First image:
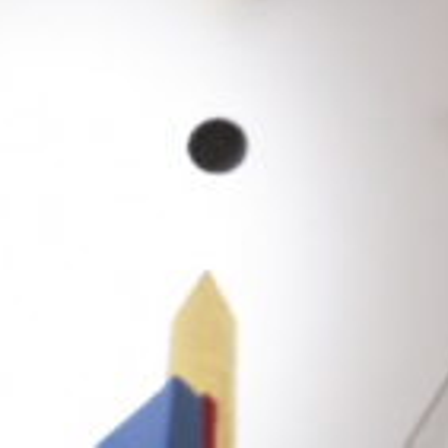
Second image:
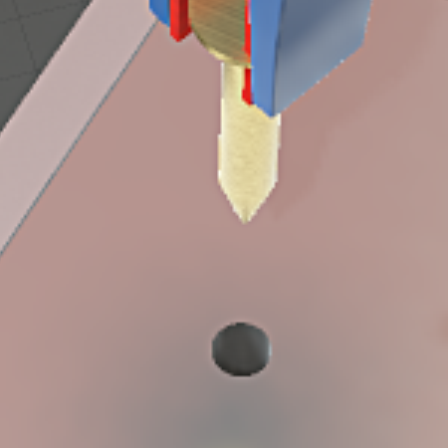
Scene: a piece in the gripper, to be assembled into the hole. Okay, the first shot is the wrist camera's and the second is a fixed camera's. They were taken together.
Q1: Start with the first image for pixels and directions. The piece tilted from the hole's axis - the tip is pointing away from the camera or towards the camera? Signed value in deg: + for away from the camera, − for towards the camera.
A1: -1

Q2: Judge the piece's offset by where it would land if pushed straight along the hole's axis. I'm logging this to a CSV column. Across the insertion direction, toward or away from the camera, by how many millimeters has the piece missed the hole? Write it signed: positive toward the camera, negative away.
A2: 0.9

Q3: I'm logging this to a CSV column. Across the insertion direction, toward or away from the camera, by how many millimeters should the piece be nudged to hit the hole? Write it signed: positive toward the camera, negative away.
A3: -0.9
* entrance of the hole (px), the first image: (217, 146)
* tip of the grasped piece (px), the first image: (206, 270)
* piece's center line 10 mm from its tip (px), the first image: (202, 339)
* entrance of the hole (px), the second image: (241, 349)
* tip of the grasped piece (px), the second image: (245, 218)
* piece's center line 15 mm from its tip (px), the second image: (249, 143)
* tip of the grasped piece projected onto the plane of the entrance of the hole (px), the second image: (240, 342)
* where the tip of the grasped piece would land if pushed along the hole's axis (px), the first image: (216, 137)

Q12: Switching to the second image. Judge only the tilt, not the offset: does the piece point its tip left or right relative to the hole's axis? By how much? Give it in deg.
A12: 0°

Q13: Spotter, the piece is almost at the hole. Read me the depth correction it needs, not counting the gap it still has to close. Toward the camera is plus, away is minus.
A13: +0.9 mm

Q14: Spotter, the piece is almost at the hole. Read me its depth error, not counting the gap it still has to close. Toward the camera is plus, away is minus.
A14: -0.9 mm

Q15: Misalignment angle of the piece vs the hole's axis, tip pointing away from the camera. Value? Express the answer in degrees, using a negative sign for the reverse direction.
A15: 1

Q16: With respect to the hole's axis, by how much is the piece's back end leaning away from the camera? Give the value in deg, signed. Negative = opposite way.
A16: -1
